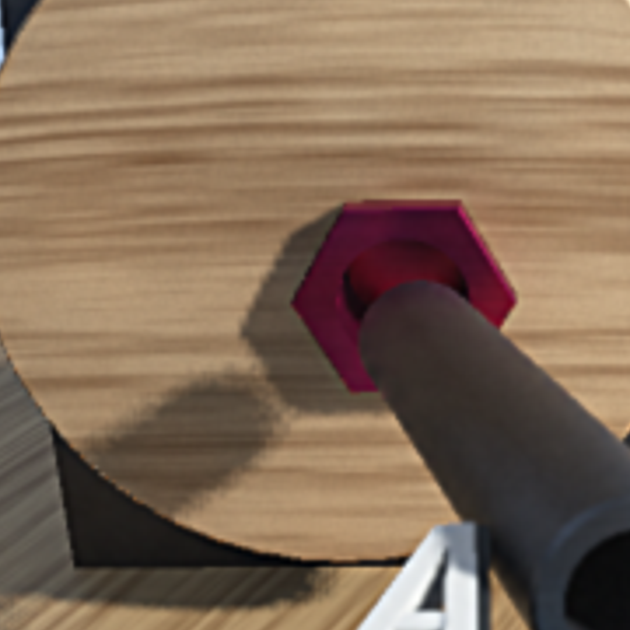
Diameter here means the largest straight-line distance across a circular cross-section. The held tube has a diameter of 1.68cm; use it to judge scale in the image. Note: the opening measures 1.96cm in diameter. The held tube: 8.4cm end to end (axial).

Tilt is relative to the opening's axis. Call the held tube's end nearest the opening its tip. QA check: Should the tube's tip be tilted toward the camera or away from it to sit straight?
The tip should be tilted 8.1° toward the camera.
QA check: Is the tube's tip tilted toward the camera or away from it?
The tip is tilted 8.1° away from the camera.
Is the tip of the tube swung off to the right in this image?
No.
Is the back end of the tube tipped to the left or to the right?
right
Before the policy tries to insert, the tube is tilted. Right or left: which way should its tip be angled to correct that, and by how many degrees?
Right, 12.7 degrees
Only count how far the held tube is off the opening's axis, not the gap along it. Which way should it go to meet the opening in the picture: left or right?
Left
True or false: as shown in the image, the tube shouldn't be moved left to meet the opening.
False
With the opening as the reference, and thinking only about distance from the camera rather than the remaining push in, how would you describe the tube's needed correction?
Closer to the camera
